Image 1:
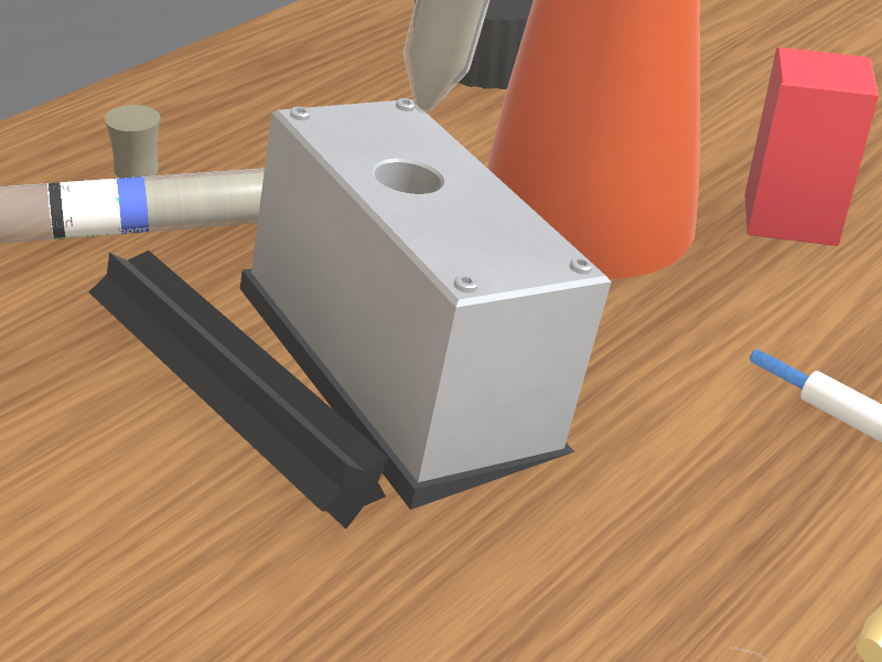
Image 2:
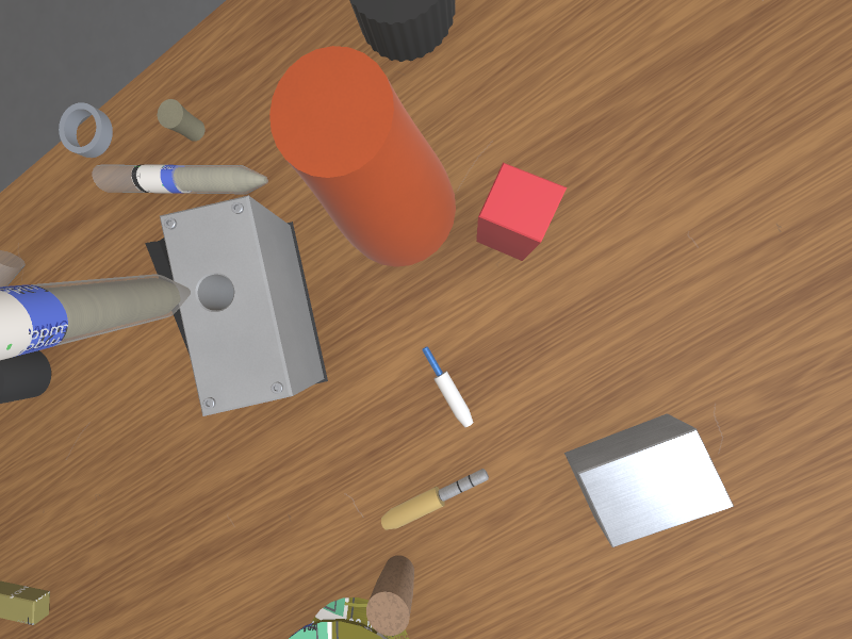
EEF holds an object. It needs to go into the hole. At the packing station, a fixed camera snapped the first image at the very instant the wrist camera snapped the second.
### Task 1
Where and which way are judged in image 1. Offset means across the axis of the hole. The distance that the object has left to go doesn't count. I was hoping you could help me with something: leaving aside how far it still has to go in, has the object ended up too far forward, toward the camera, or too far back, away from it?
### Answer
forward
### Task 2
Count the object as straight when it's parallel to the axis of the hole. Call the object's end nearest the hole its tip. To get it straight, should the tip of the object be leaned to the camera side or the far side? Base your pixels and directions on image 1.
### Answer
Lean it 11° to the camera side.
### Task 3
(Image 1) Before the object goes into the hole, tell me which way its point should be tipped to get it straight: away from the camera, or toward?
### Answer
Toward
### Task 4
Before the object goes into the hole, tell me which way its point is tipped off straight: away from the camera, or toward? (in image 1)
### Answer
Away
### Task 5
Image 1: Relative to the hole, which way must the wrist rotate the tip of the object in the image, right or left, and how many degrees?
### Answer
Right, 4 degrees
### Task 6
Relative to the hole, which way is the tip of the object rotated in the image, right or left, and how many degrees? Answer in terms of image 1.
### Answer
Left, 4 degrees
